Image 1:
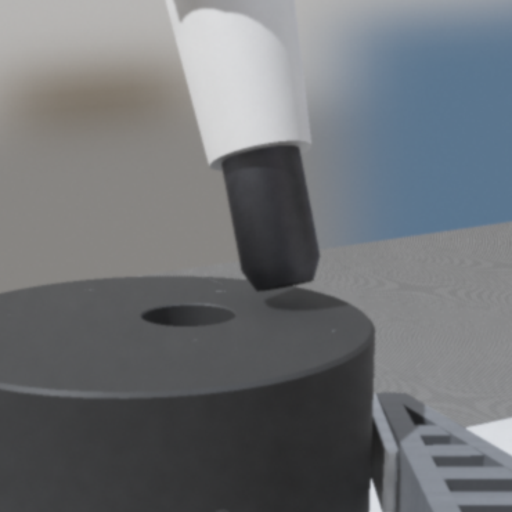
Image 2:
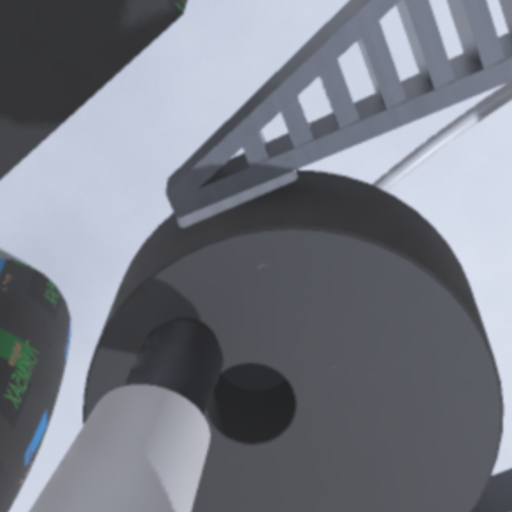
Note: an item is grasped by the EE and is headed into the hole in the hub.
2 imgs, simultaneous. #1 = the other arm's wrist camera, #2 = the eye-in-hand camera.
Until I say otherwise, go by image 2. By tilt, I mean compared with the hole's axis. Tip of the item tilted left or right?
Right
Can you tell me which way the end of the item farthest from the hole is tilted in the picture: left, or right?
Left
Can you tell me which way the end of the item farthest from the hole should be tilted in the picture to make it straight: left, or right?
Right
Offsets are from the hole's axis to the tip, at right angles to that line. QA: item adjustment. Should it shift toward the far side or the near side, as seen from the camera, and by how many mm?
Far side, 8.9 mm
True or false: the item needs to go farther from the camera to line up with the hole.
True
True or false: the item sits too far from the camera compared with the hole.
False
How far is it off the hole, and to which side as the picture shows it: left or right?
8.9 mm to the left
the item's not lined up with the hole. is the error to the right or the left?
to the left
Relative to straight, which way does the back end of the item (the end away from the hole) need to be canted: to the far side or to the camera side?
Camera side
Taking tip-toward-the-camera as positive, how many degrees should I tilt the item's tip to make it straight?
-17.2 degrees
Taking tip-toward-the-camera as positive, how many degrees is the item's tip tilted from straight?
17.2 degrees
